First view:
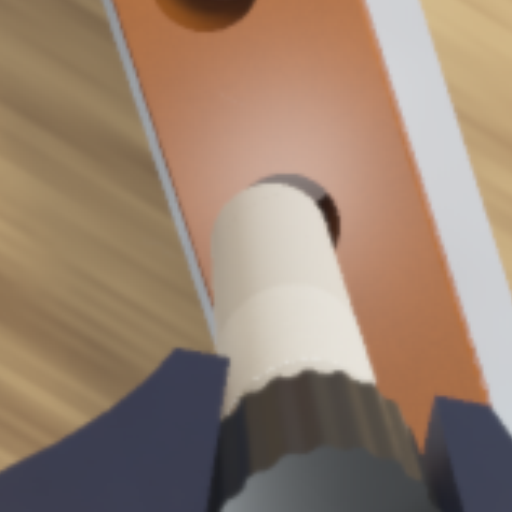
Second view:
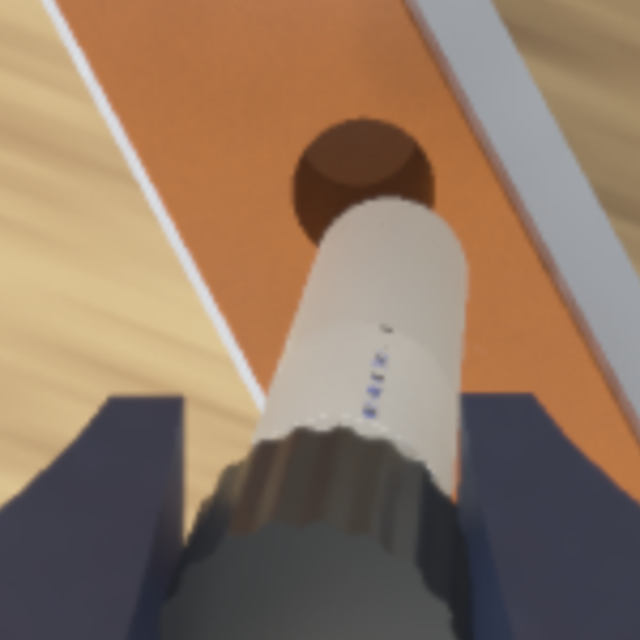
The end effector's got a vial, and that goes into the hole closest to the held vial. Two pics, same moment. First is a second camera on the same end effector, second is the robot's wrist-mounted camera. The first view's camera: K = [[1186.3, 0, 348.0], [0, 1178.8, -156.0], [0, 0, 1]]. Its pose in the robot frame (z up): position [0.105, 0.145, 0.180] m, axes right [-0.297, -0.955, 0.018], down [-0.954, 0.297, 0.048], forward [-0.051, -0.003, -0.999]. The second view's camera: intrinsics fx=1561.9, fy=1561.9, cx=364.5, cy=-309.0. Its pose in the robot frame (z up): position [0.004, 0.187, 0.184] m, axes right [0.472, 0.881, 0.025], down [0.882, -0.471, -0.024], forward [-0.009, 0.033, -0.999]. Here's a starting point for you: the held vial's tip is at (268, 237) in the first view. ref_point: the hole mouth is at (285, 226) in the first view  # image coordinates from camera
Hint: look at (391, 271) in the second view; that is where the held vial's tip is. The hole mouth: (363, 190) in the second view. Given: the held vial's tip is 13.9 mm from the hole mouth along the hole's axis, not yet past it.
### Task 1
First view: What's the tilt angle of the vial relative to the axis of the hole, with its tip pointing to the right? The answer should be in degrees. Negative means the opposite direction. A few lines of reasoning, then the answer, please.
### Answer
Tip at (268, 237)
50 mm back along its center line: (309, 464)
If it were straight, that would be at (238, 464)
The difference has a component of 70.3 px to the right
At about 11.97 px/mm, that's 70.3 / 11.97 = 5.9 mm
Its tail end leans asin(5.9 / 50) = 7° that way, so its tip points to the left
So: -7
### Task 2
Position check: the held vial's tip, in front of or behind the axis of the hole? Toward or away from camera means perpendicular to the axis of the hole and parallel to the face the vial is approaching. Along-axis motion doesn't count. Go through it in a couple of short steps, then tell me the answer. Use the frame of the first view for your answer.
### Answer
The first view: tip at (268, 237), hole at (285, 226)
The second view: tip at (391, 271), hole at (363, 190)
Let g be the gap along the axis, d the offset away from the first view's camera, and s the offset to the right in the first view
s ≈ -2.1 mm
In the first view it looks 1.4 mm out along the axis: 0.36 g + 0.93 d + 0.02 s = 1.4
In the second view it looks 7.5 mm out along the axis: 0.28 g - 0.96 d = 7.5
Solving: g = 13.8 mm, d = -3.8 mm
So: In front
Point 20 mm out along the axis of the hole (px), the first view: (279, 288)
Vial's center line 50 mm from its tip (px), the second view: (333, 556)
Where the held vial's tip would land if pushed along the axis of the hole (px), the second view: (386, 224)
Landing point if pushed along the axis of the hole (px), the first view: (273, 198)
